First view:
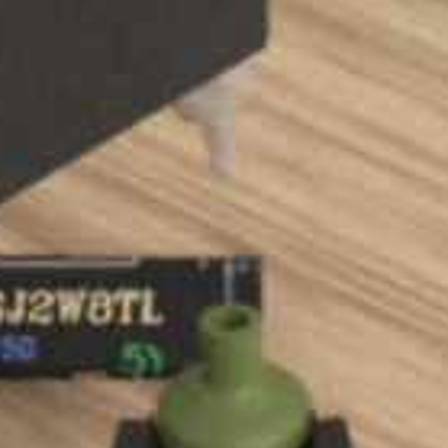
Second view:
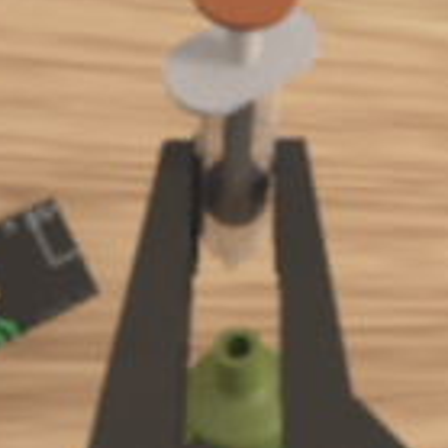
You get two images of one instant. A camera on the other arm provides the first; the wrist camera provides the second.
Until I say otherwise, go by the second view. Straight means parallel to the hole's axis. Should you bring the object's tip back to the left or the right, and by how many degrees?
The right, 3°
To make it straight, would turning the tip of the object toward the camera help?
Yes
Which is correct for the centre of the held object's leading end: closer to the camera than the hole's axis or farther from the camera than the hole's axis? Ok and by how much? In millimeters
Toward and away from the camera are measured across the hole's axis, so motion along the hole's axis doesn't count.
0.2 mm farther
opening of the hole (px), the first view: (230, 320)
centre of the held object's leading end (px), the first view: (224, 167)
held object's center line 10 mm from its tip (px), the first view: (213, 107)
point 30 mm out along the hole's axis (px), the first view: (224, 131)
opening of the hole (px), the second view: (237, 346)
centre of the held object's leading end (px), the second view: (231, 262)
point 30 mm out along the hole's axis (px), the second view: (232, 242)
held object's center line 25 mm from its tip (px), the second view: (234, 194)
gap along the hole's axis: 24.5 mm
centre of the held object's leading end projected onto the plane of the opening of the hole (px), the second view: (235, 345)
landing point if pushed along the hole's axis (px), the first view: (229, 319)
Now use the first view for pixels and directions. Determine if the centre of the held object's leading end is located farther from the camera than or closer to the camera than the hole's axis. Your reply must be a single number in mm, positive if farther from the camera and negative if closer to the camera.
+0.4
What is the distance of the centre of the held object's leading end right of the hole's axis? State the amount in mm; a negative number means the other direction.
-0.2
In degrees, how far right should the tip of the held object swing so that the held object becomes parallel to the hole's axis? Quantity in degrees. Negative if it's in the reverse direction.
-6
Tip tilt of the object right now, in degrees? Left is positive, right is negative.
-6°
